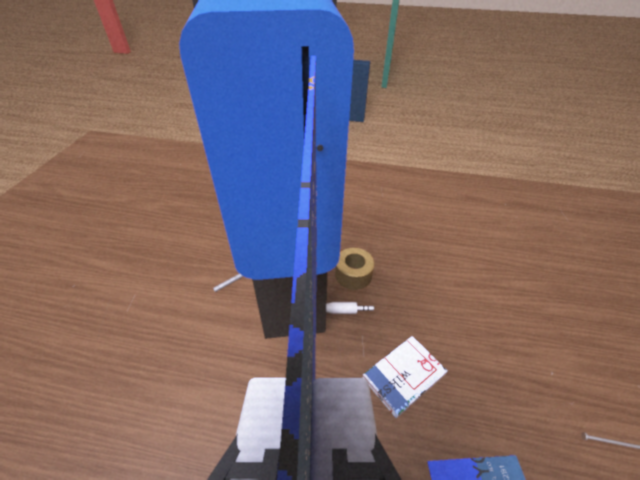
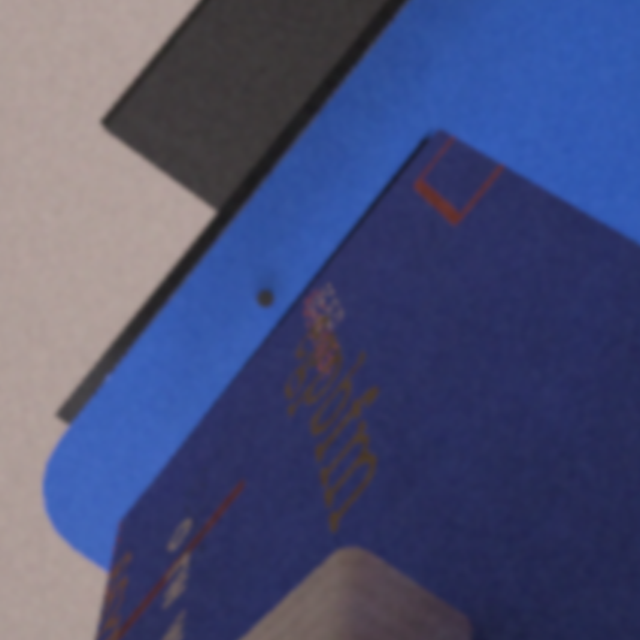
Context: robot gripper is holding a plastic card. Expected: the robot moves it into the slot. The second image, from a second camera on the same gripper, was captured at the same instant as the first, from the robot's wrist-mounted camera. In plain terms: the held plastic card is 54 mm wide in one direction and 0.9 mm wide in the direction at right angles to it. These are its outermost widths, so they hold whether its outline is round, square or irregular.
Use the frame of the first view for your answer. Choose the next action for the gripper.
Swing the plastic card's rear end 6 degrees to the right and 6 degrees further from the camera, pivoting on its tip. Shift the plastic card 1.2 mm to the left. Then slide it straight in.
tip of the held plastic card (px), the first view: (314, 163)
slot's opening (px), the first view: (307, 148)
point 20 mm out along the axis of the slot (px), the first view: (314, 188)
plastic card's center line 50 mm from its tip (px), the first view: (311, 304)
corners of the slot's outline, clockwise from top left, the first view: (301, 48), (309, 48), (311, 216), (306, 217)
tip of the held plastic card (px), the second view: (281, 327)
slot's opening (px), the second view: (291, 318)
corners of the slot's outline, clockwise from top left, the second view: (429, 129), (441, 139), (148, 513), (134, 503)
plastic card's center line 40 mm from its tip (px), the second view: (311, 499)
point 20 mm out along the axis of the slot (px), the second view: (296, 348)
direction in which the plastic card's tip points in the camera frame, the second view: [-0.19, -0.17, 0.97]
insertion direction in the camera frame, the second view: [-0.16, -0.02, 0.99]
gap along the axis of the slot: 9.0 mm
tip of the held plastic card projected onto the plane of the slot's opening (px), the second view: (280, 315)
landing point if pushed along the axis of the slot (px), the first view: (311, 146)
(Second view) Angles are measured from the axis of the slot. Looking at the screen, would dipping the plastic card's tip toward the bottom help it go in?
Yes
